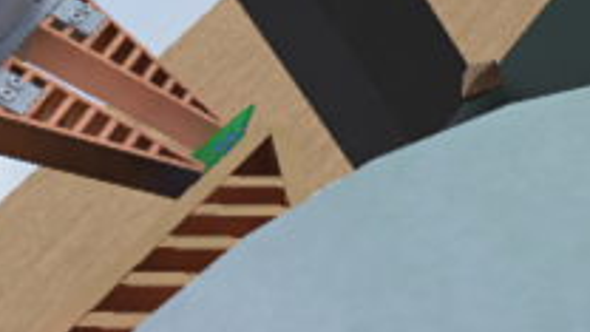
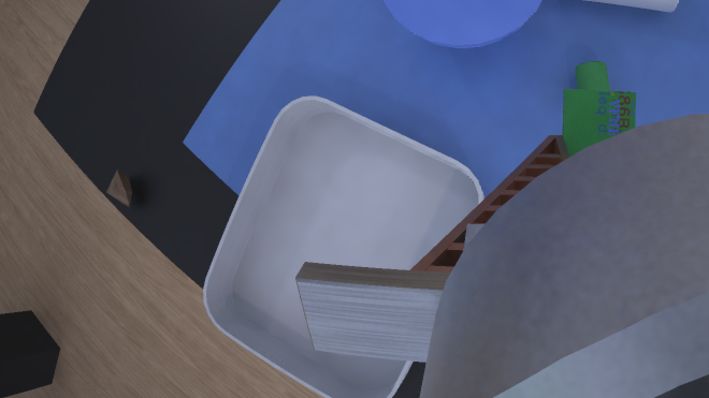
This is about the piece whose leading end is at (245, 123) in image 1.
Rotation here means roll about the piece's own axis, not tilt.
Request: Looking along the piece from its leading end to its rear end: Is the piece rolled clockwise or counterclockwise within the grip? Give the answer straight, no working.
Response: Counterclockwise
